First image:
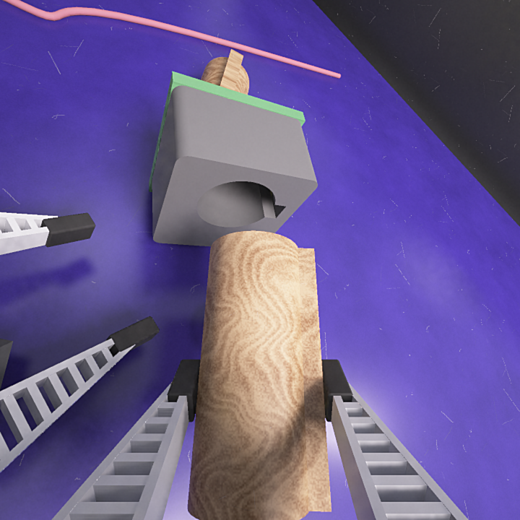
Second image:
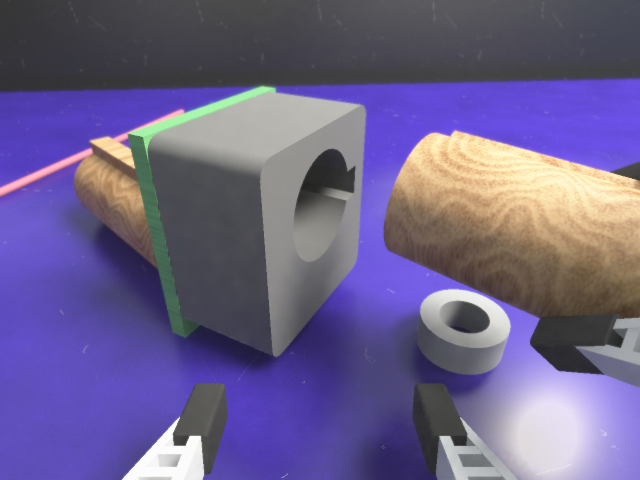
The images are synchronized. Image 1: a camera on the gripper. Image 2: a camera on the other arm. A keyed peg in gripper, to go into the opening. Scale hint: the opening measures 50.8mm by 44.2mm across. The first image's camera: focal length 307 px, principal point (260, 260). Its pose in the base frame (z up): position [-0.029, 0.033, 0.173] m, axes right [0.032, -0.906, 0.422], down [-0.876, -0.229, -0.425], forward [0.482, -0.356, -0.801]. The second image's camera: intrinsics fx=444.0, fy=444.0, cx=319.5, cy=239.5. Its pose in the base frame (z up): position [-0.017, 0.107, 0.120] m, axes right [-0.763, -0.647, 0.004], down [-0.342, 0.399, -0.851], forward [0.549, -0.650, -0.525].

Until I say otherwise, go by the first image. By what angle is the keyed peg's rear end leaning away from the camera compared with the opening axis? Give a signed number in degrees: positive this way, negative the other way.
-1

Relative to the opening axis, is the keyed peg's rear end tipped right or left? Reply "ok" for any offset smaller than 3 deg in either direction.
left

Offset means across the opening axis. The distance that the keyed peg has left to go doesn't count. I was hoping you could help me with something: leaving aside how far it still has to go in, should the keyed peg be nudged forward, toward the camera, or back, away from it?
back

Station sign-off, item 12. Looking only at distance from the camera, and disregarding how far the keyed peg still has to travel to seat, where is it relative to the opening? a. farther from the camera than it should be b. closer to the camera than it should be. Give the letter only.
b

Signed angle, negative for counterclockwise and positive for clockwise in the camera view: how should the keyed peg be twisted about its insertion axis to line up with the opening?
25°

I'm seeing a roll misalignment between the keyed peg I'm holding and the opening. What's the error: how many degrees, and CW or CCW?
25° CCW
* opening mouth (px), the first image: (236, 206)
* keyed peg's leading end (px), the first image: (254, 252)
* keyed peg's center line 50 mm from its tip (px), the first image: (252, 362)
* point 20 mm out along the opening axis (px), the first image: (241, 238)
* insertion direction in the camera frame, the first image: [-0.15, -0.90, 0.40]
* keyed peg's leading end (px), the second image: (416, 194)
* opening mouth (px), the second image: (323, 206)
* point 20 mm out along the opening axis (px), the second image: (371, 218)
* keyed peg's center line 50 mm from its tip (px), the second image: (577, 253)
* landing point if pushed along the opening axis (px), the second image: (322, 174)
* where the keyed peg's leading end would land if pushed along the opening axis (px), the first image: (244, 191)

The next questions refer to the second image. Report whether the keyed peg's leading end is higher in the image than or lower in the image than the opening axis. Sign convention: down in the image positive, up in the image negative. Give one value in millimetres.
-12

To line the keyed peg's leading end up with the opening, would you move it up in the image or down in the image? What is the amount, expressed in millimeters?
down, 12 mm

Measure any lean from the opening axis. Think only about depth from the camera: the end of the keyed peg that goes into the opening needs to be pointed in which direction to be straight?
Toward the camera

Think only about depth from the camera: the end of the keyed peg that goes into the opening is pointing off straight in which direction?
Away from the camera

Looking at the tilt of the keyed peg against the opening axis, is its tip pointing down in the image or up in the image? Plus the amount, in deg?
up, 7 deg

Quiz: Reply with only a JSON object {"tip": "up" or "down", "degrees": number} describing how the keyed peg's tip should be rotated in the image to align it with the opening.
{"tip": "down", "degrees": 7}
